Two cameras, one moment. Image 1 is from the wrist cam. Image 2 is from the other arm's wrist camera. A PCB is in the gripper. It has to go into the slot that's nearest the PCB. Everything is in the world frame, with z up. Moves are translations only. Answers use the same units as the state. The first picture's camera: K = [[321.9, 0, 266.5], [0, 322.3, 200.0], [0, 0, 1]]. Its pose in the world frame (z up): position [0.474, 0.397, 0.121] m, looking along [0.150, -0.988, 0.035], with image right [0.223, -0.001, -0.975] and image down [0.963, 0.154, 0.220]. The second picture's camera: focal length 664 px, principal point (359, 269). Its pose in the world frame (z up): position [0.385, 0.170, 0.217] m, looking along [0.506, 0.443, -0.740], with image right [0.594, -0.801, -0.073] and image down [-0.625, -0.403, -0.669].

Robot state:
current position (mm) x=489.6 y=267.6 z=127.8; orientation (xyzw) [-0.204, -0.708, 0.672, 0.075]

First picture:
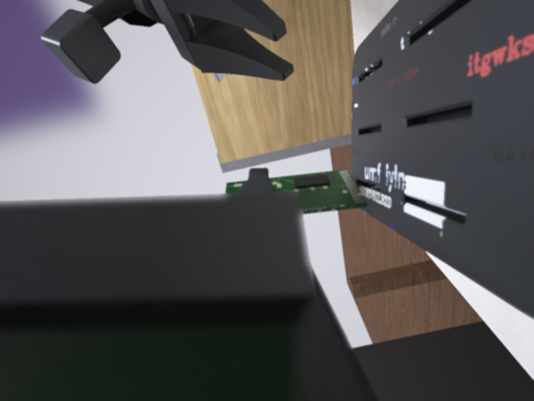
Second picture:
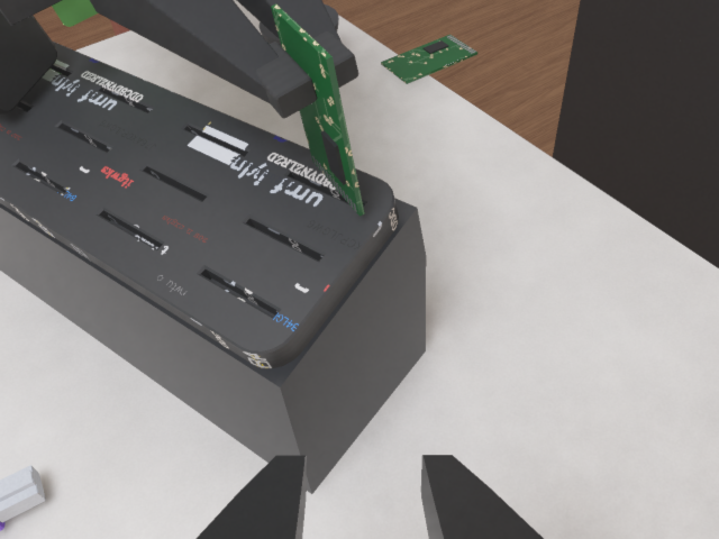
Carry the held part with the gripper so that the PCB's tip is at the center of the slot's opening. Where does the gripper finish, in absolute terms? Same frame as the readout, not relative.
x=489.3 y=272.7 z=125.4
